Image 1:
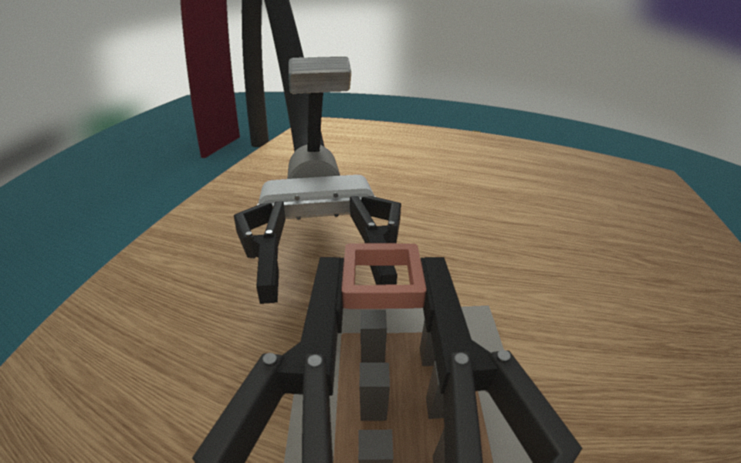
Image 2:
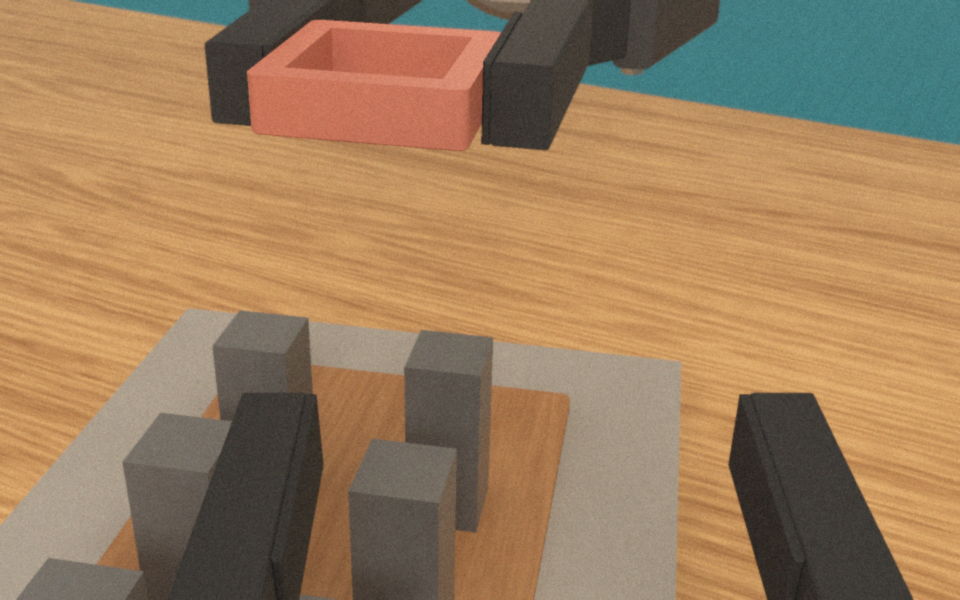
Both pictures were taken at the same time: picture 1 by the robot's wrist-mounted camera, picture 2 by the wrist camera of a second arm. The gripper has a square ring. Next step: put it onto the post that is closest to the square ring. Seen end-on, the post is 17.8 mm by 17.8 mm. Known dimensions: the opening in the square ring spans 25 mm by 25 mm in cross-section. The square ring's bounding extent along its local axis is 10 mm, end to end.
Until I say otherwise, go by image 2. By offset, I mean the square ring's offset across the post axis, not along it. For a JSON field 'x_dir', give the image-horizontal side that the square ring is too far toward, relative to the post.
left
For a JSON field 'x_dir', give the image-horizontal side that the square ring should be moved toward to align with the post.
right
